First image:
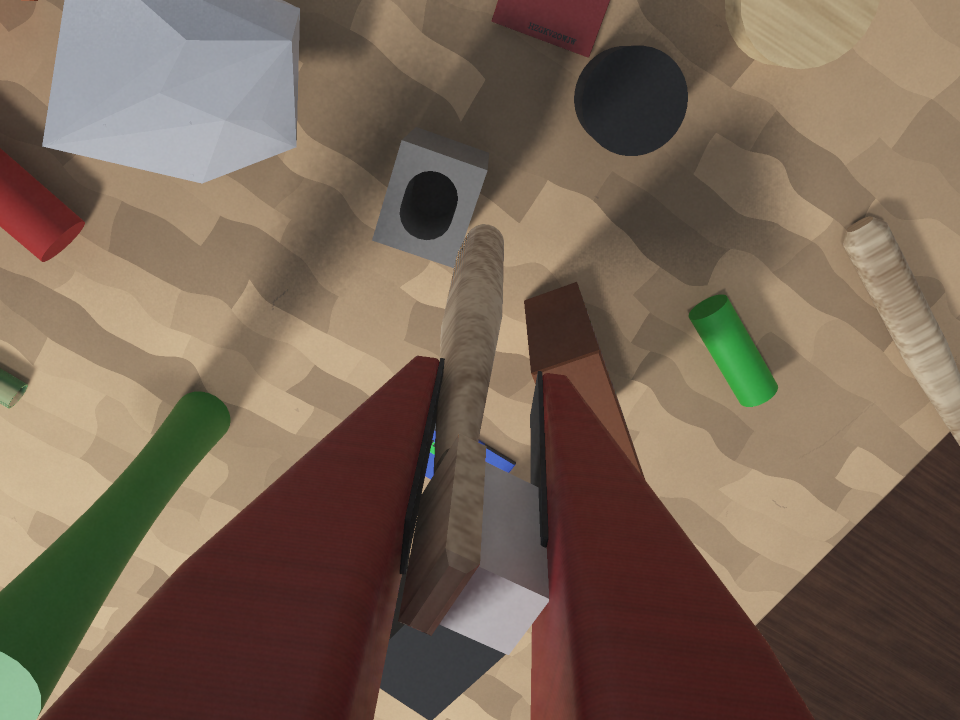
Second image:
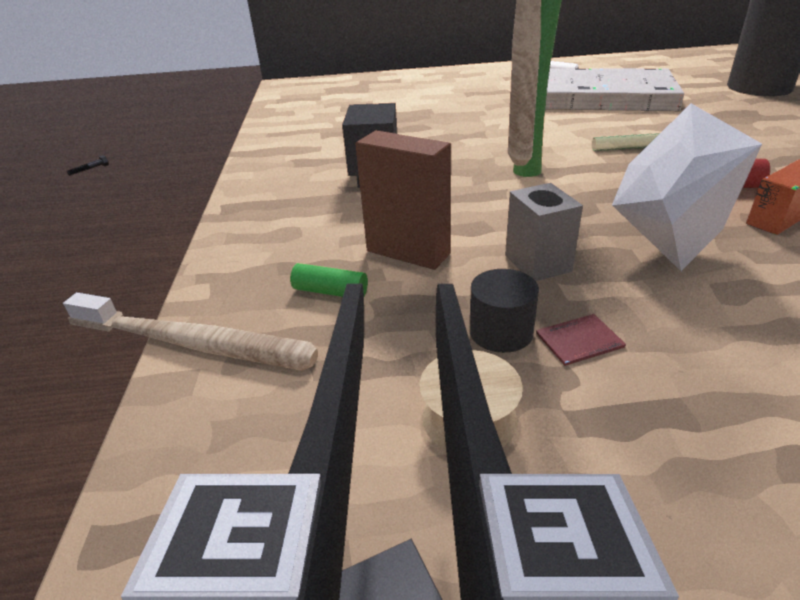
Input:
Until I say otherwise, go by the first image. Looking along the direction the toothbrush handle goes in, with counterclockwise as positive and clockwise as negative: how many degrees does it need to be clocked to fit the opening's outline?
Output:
10°
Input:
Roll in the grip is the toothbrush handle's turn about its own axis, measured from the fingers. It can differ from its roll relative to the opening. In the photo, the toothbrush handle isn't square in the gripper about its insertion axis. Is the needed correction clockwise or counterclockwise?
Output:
Counterclockwise
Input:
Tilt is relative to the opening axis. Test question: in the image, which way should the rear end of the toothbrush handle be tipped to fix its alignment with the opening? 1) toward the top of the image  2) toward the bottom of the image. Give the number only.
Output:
1
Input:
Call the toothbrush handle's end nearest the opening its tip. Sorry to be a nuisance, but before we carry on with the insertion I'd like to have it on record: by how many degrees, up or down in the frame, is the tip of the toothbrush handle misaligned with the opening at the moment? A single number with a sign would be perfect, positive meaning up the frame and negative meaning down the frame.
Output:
+2°
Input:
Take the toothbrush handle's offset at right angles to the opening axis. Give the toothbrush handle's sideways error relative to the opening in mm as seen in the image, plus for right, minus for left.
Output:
+15 mm
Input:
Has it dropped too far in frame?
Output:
Yes
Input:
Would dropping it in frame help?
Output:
No
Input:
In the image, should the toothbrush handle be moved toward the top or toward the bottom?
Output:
Top
